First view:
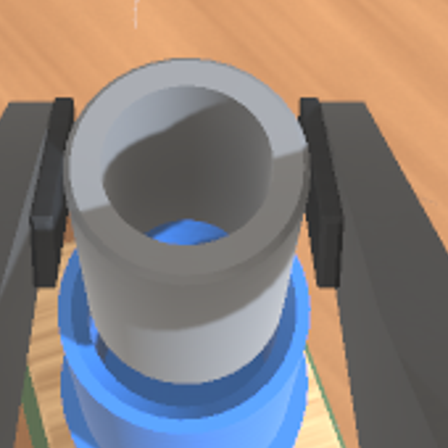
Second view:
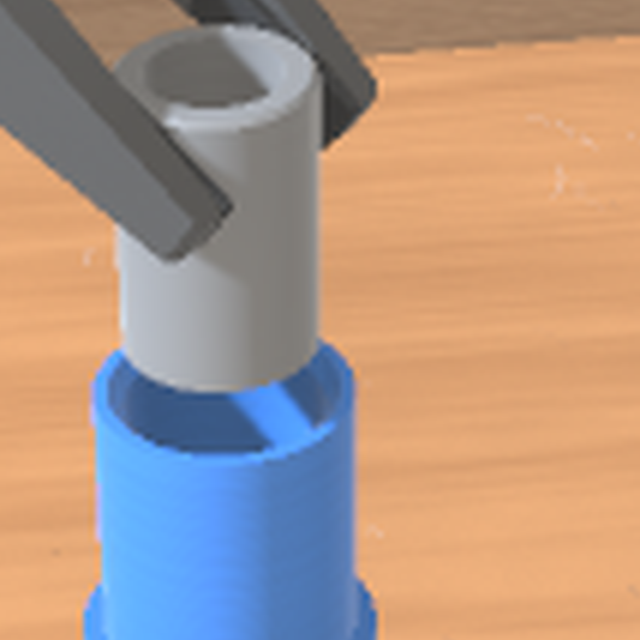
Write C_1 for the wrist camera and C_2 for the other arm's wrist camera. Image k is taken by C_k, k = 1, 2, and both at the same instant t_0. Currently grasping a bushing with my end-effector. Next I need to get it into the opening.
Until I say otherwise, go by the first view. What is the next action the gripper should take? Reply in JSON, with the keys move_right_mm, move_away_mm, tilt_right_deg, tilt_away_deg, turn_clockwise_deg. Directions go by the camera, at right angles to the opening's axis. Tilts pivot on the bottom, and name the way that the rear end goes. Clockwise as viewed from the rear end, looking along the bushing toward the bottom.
{"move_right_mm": -0.2, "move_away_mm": 0.0, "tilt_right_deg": 0, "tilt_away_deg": 0, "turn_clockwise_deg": 0}
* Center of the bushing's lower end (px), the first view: (186, 284)
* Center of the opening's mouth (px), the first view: (183, 304)
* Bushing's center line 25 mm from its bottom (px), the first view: (186, 168)
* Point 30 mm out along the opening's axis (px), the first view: (183, 170)
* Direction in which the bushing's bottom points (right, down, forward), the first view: [0.00, 0.50, 0.86]
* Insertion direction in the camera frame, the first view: [0.00, 0.50, 0.86]
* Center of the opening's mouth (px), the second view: (223, 388)
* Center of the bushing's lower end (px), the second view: (221, 336)
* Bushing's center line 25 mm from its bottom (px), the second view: (214, 82)
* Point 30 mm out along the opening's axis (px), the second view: (216, 86)
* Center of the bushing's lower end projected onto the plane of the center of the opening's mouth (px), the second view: (222, 389)
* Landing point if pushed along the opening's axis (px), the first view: (186, 304)
